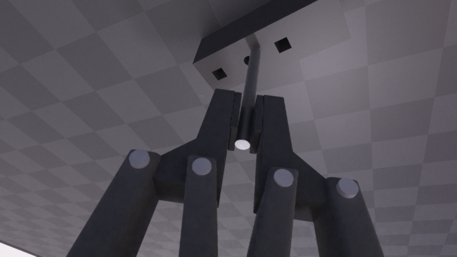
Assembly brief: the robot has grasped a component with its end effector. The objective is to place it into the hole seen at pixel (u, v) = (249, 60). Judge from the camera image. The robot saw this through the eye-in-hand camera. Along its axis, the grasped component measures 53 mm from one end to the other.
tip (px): [255, 52]
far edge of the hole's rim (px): [248, 65]
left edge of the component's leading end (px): [250, 51]
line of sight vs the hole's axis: 33°
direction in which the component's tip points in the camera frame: [0.15, -0.73, 0.67]
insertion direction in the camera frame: [0.12, -0.73, 0.67]
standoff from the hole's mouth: 2.2 mm
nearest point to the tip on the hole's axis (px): [248, 63]
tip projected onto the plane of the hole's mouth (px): [256, 49]

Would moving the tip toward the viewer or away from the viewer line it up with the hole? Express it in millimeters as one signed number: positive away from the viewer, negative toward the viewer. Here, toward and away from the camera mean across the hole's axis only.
5.9

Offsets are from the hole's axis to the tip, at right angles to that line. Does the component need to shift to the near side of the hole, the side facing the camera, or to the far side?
far

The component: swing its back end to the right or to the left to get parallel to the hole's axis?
right

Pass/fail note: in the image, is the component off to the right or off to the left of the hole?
Off to the right

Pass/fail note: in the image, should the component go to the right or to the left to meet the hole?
To the left
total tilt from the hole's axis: 2°
